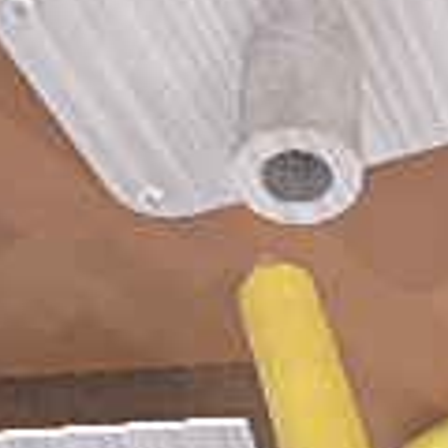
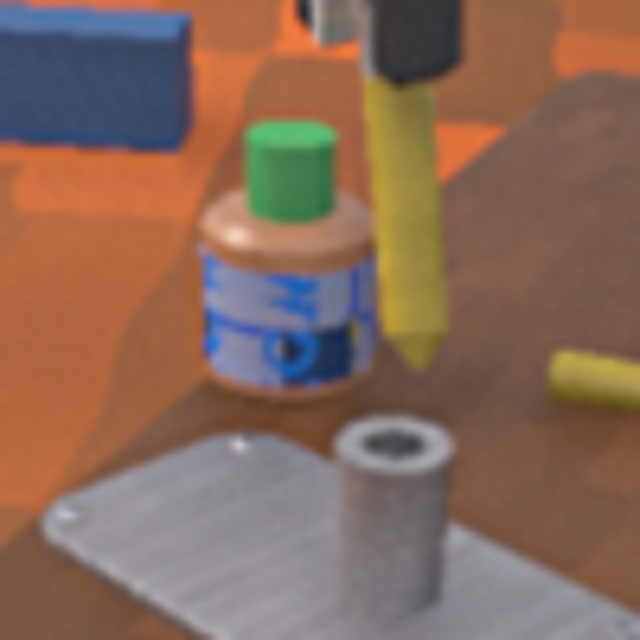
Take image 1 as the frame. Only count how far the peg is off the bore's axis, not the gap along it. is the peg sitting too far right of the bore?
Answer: no

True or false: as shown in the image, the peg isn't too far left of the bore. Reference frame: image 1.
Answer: False

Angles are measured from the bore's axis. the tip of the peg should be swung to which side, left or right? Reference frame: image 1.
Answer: right

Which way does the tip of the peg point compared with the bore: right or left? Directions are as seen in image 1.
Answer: Left

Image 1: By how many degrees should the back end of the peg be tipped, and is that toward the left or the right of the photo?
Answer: 15°, toward the left.

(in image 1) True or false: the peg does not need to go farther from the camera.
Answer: True
